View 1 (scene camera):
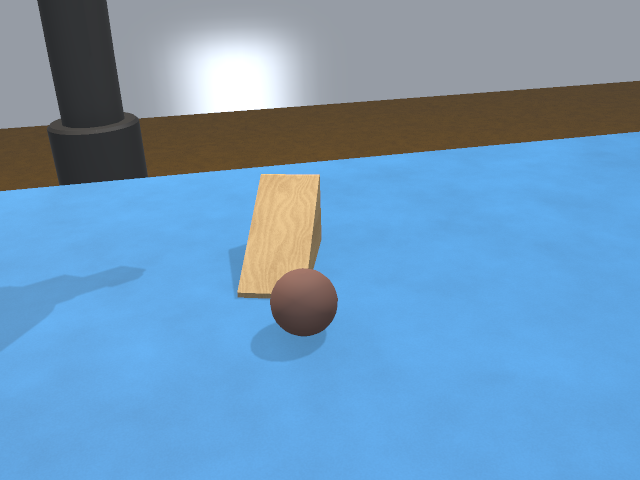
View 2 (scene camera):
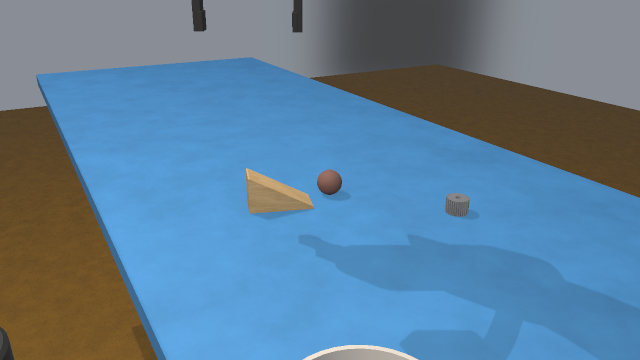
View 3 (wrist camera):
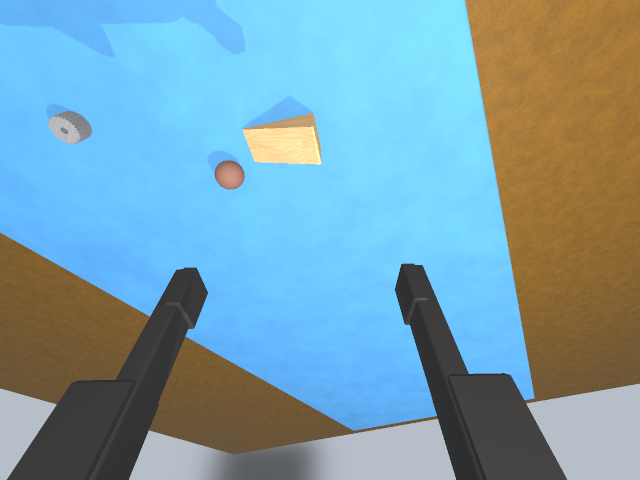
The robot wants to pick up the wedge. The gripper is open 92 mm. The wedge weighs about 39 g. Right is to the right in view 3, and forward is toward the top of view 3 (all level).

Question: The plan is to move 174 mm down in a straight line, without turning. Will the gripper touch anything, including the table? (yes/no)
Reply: no
